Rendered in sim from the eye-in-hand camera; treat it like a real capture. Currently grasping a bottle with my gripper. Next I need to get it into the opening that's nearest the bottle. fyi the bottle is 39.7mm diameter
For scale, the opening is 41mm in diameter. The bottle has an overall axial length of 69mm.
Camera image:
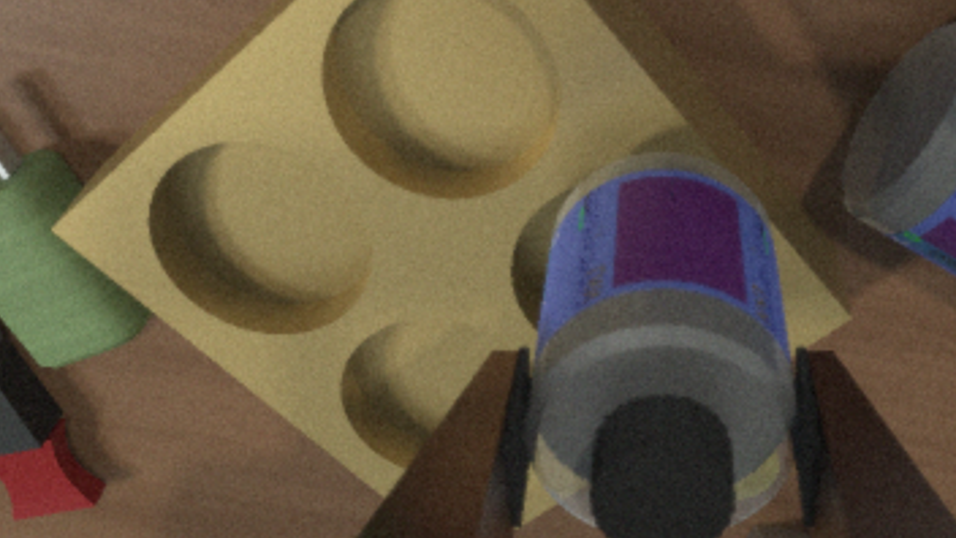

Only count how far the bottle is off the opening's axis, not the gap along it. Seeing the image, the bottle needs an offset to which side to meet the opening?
The left
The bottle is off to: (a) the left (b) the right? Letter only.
b
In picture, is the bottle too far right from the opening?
Yes
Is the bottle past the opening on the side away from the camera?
No
